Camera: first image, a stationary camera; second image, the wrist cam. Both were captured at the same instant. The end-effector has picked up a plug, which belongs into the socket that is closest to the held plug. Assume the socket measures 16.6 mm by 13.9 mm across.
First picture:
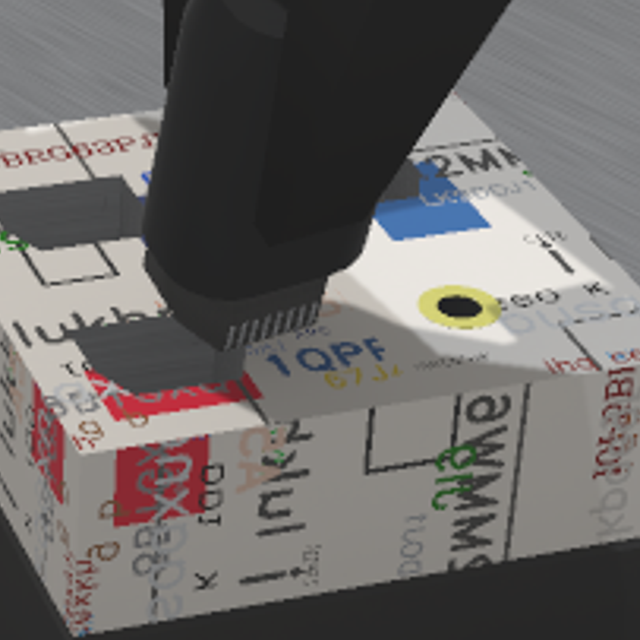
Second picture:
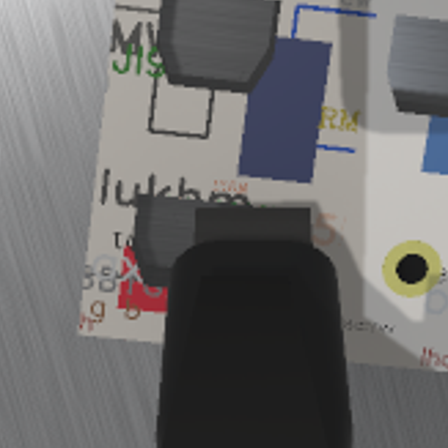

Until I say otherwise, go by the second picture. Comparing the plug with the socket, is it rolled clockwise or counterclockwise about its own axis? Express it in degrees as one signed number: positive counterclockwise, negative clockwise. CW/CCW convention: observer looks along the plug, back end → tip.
8
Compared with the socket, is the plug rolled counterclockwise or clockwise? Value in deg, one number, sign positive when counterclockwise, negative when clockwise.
8
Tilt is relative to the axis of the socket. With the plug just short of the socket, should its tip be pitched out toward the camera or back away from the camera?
Back away from the camera
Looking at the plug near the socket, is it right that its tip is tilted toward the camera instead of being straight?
Yes
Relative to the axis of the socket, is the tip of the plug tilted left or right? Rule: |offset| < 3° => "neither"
Right
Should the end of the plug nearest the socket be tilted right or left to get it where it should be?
left
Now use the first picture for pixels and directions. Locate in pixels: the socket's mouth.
(165, 352)
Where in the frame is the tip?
(238, 293)
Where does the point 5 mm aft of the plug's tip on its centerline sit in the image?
(246, 261)
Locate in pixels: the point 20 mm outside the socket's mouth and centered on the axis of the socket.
(175, 179)
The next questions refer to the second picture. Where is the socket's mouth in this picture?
(189, 244)
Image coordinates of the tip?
(252, 244)
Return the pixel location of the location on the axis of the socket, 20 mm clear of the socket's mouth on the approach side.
(192, 292)
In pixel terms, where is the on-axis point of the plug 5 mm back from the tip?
(252, 266)
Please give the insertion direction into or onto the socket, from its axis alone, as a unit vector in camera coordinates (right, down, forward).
[-0.06, -0.21, 0.98]
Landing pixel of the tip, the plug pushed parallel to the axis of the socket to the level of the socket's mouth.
(250, 235)
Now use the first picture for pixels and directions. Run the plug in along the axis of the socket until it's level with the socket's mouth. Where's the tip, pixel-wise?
(235, 328)
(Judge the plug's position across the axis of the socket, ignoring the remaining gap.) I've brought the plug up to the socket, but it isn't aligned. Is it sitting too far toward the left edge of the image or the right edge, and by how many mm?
The right edge, 7.1 mm
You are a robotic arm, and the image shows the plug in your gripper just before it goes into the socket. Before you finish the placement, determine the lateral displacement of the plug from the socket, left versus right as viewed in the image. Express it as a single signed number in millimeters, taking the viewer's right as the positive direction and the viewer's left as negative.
+7.1 mm
